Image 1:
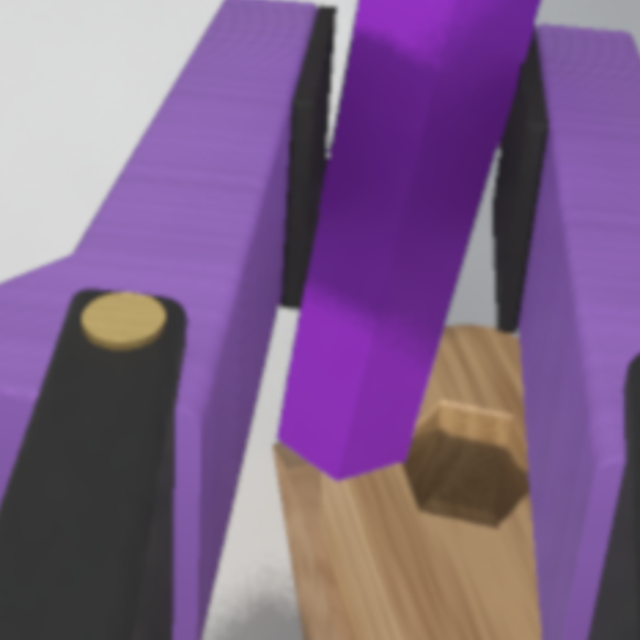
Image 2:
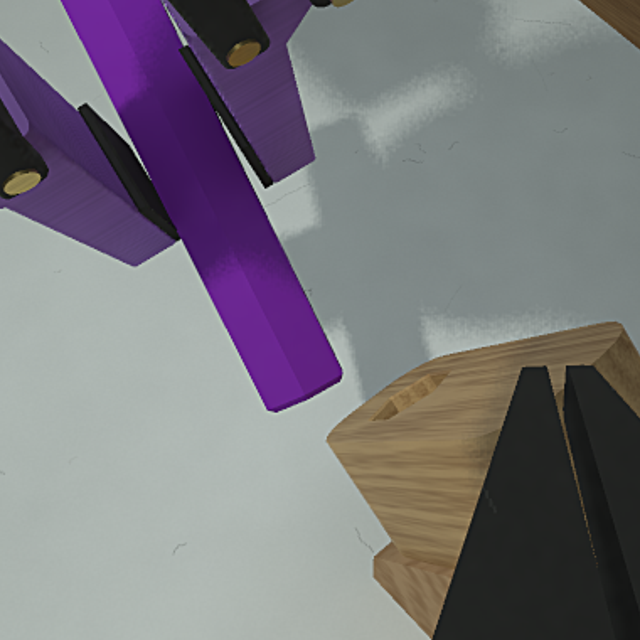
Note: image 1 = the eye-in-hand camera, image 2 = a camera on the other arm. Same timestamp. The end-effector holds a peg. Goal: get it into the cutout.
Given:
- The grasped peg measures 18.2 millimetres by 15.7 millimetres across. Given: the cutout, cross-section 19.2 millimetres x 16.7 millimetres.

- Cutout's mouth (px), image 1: (467, 461)
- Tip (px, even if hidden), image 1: (342, 425)
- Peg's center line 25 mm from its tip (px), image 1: (375, 285)
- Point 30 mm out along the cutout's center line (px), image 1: (491, 311)
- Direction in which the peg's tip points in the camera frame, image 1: [-0.14, 0.78, 0.61]
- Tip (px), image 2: (308, 394)
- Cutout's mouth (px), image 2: (409, 395)
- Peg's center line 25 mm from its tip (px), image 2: (250, 277)
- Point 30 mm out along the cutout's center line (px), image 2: (329, 269)
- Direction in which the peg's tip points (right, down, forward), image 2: [0.43, 0.90, 0.11]
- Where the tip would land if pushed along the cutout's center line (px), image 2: (342, 444)
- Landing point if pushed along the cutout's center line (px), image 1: (339, 480)

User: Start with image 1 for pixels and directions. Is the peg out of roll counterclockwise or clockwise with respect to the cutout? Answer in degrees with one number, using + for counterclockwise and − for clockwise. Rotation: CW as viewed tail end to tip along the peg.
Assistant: -23

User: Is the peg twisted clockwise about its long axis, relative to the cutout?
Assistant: Yes

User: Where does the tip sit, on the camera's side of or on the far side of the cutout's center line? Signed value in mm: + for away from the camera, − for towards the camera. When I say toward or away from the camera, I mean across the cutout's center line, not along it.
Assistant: -5.3

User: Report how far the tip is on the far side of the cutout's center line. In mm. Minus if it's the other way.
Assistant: -5.3

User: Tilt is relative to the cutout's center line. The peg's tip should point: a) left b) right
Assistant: b

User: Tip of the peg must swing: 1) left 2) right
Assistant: 2

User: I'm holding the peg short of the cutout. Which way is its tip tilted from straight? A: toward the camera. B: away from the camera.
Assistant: A

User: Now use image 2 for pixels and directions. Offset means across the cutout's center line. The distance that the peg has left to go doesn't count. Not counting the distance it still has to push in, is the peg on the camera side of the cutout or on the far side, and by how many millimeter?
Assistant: On the camera side, 4.2 mm.

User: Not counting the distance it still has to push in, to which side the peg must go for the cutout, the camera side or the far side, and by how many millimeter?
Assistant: To the far side, 4.2 mm.
